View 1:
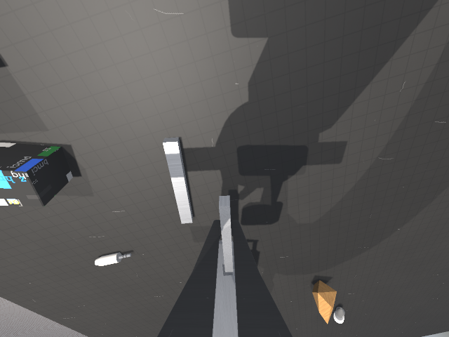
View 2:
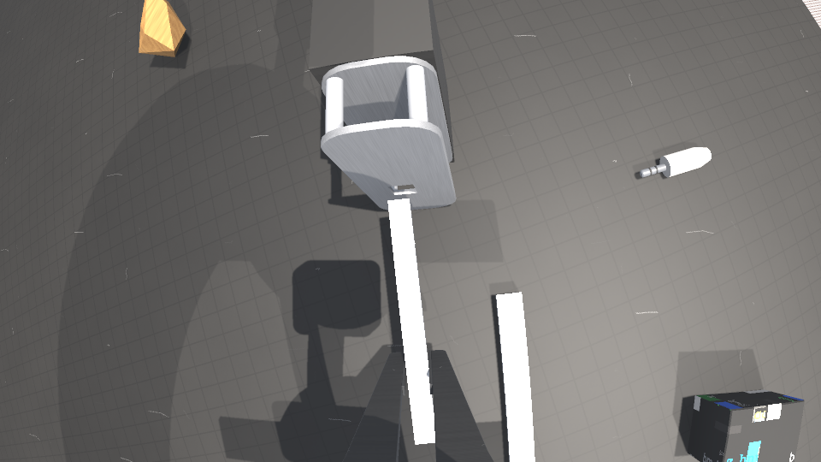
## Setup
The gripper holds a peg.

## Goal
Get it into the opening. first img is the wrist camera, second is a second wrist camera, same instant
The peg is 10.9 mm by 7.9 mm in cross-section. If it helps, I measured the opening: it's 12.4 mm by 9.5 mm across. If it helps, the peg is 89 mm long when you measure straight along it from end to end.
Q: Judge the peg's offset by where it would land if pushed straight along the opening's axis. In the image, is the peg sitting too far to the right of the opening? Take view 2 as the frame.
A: No
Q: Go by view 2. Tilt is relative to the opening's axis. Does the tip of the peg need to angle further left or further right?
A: Further right
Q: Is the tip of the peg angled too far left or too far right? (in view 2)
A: Too far left
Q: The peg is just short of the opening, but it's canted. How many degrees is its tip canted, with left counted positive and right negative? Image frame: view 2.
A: +3°
